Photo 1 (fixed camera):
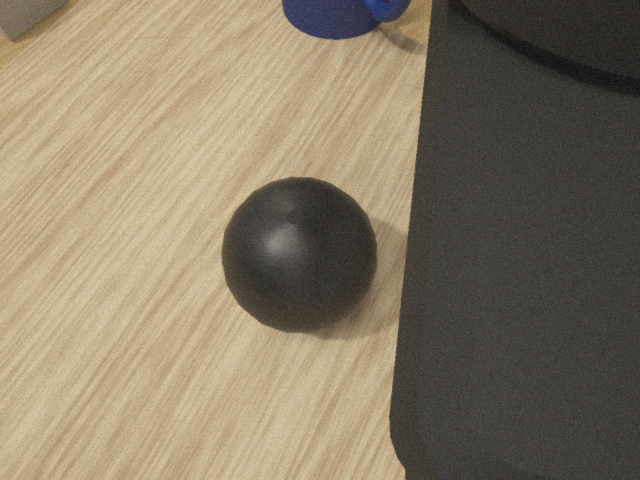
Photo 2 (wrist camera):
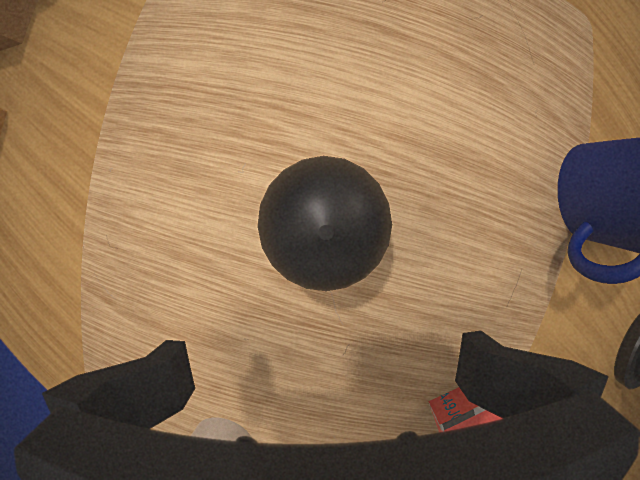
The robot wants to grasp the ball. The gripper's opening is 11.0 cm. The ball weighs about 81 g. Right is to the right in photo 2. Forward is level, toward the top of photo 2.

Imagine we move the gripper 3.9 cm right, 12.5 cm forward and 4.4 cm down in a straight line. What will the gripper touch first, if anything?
Nothing
